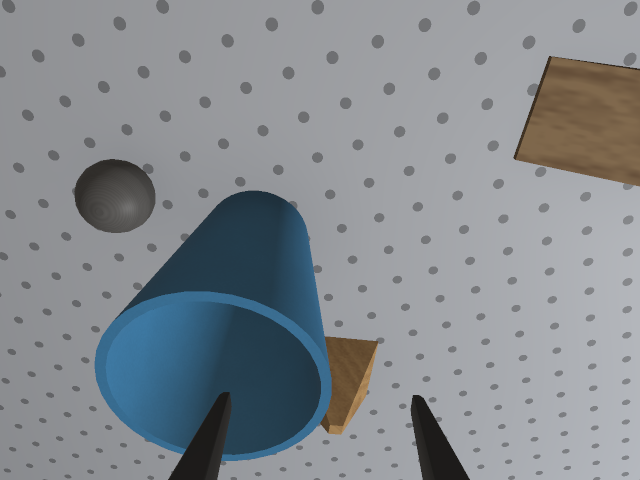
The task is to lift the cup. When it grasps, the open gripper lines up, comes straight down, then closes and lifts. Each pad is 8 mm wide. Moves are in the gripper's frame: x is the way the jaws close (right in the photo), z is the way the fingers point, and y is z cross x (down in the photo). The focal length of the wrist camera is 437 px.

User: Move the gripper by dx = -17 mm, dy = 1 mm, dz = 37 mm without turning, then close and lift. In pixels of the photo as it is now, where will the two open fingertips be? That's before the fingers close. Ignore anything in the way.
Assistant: [203, 322] and [347, 324]

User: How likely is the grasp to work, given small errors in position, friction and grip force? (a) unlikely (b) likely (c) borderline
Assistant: b

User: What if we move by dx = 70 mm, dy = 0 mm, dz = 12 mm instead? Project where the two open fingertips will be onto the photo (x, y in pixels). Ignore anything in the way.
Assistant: [456, 372] and [624, 375]

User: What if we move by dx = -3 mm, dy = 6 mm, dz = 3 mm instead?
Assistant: [225, 405] and [397, 407]

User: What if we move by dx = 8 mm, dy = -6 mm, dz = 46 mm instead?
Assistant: [273, 292] and [414, 294]

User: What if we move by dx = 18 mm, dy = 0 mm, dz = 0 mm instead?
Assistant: [289, 400] and [470, 403]

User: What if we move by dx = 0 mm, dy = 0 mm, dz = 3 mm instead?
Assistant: [232, 391] and [409, 394]

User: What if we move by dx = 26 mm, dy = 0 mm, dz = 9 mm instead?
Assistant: [318, 377] and [489, 380]

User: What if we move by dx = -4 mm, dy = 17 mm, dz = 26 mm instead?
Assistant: [237, 373] and [383, 375]

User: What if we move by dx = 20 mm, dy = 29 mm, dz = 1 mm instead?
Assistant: [299, 460] and [462, 463]
